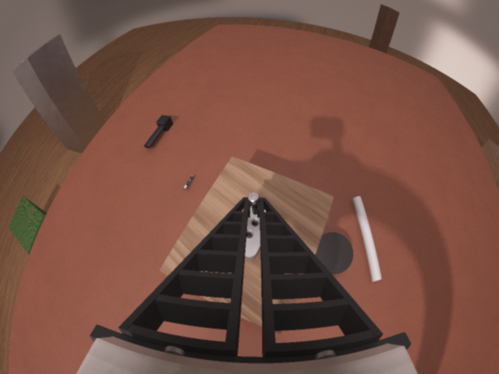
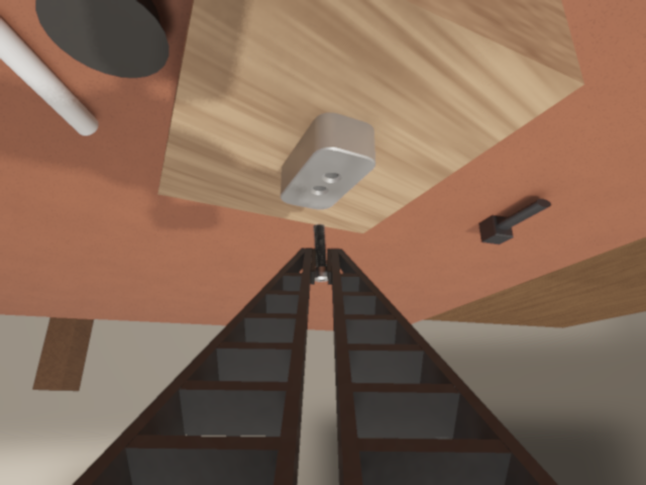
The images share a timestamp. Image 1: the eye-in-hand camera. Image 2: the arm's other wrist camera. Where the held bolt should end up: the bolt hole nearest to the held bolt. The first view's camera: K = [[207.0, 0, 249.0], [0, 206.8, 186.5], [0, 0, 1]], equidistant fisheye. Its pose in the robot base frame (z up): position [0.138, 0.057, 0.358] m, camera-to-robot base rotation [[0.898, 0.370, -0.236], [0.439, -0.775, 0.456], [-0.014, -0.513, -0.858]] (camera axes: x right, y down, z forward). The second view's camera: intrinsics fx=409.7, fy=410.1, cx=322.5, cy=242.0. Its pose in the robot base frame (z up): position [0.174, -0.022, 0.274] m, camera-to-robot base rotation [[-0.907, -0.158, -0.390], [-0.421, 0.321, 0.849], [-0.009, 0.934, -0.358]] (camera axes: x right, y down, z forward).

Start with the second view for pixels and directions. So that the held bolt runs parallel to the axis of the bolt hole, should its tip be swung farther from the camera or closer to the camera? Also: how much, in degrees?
Farther, 6 deg

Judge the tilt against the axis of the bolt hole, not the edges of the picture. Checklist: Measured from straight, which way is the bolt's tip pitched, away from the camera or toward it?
The tip is pitched 6° toward the camera.

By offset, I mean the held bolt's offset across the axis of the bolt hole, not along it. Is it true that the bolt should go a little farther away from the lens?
No

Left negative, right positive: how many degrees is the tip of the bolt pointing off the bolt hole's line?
-4°

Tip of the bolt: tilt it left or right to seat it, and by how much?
Right by 4°

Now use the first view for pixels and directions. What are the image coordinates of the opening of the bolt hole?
[255, 222]

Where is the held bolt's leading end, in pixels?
[255, 212]

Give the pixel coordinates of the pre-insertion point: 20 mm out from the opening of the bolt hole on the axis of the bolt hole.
[255, 212]

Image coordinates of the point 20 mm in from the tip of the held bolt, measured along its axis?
[253, 198]

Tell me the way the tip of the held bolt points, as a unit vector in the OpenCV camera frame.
[0.08, 0.60, 0.80]

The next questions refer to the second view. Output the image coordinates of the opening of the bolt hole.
[319, 190]

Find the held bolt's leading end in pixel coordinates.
[318, 225]

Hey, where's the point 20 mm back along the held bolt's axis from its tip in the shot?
[321, 273]

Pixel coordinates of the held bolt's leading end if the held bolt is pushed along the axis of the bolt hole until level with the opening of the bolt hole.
[319, 193]

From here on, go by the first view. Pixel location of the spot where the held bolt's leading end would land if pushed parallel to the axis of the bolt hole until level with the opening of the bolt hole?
[255, 219]
